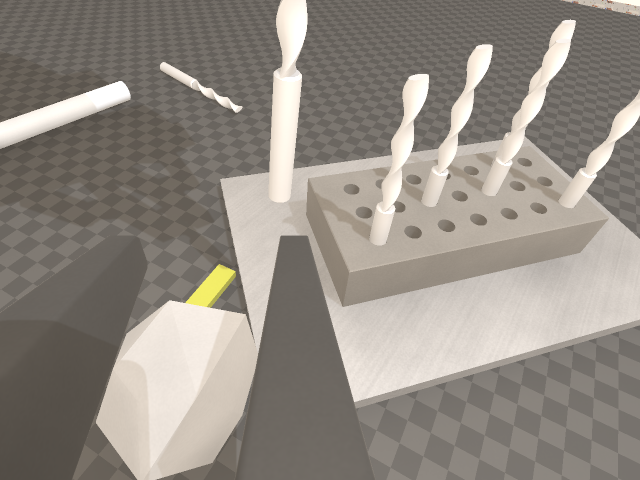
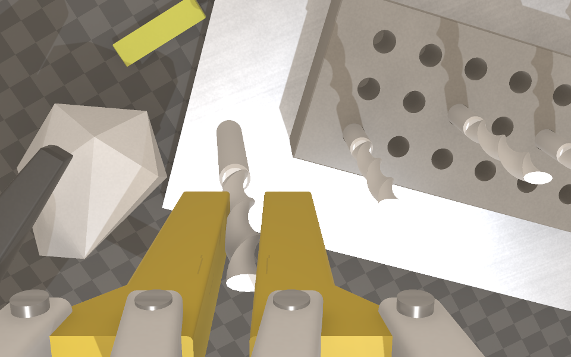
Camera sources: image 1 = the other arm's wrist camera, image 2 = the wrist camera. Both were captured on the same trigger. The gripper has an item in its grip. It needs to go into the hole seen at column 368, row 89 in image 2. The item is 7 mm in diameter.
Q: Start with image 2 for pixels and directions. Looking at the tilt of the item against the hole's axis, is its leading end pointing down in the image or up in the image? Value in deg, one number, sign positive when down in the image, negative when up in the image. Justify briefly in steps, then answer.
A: Leading end at (229, 131)
50 mm back along its center line: (237, 195)
If it were straight, that would be at (221, 190)
The difference has a component of 5.3 px down in the image
At about 4.5 px/mm, that's 5.3 / 4.5 = 1.2 mm
Its rear end leans asin(1.2 / 50) = 1° that way, so its leading end points up in the image
Answer: -1

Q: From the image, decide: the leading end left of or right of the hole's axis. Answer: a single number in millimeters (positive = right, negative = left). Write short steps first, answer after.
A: Leading end at (229, 131), hole at (368, 89)
Gap along the axis ≈ 32.2 mm
Pushed straight in, it lands at (232, 106)
Its miss has a component of 136.5 px left
Scale that way ≈ 3.1 px/mm
Offset = 136.5 / 3.1 = 44.0 mm
Answer: -44.0

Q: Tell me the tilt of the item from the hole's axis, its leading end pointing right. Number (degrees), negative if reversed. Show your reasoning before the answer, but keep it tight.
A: Leading end at (229, 131)
50 mm back along its center line: (237, 195)
If it were straight, that would be at (221, 190)
The difference has a component of 15.8 px right
At about 4.78 px/mm, that's 15.8 / 4.78 = 3.3 mm
Its rear end leans asin(3.3 / 50) = 4° that way, so its leading end points left
Answer: -4

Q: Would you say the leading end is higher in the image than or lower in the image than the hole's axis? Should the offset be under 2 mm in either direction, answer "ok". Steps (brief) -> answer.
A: Leading end at (229, 131), hole at (368, 89)
Gap along the axis ≈ 32.2 mm
Pushed straight in, it lands at (232, 106)
Its miss has a component of 16.6 px down in the image
Scale that way ≈ 3.06 px/mm
Offset = 16.6 / 3.06 = 5.4 mm
Answer: Lower
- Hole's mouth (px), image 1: (364, 212)
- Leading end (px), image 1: (279, 196)
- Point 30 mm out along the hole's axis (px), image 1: (375, 154)
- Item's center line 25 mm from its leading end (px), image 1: (284, 126)
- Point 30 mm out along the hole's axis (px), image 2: (385, 109)
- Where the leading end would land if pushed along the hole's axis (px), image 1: (280, 261)
